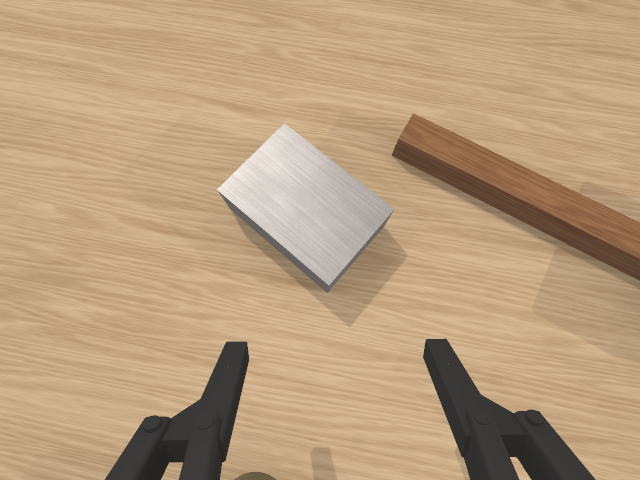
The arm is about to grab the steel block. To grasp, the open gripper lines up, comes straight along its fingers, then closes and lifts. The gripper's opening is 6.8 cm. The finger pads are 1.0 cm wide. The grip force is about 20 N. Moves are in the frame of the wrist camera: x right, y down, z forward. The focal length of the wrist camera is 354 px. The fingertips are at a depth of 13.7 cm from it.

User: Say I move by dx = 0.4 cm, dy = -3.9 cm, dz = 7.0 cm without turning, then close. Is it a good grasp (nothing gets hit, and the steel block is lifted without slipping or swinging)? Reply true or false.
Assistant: false

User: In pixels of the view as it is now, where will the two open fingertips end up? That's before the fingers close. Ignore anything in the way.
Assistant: (278, 246) and (395, 245)

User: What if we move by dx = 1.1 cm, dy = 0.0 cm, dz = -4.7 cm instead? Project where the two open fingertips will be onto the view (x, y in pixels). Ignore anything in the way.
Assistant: (255, 410) and (524, 406)

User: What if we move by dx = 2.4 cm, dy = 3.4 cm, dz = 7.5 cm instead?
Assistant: (313, 368) and (427, 366)
